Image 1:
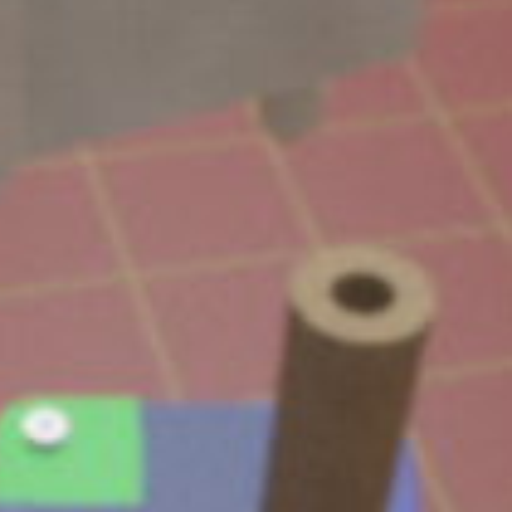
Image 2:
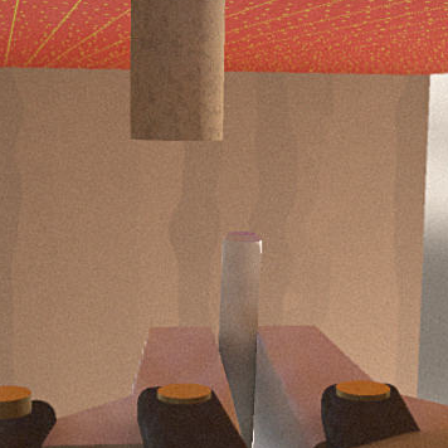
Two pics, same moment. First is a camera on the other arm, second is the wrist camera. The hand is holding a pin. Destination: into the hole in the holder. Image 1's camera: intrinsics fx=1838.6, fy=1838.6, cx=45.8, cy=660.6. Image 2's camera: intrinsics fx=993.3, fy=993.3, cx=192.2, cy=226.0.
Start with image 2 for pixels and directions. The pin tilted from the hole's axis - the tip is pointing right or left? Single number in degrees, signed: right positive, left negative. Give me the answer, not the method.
1

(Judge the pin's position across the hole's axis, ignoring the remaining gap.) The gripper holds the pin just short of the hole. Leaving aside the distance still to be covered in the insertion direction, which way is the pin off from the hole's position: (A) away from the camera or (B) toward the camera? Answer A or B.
B

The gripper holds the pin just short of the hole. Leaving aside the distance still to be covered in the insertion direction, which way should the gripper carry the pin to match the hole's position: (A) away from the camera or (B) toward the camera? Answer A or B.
A
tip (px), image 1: (287, 127)
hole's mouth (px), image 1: (362, 293)
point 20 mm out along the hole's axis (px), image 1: (403, 70)
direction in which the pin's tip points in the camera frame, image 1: [-0.03, 0.61, 0.79]
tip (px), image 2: (242, 233)
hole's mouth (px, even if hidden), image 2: (176, 139)
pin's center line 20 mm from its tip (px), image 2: (235, 394)
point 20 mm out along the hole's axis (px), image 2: (174, 299)
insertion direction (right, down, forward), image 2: [0.01, -0.99, -0.13]
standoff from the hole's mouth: 11.0 mm
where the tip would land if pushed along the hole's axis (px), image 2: (244, 141)
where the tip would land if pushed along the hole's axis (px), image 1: (272, 244)
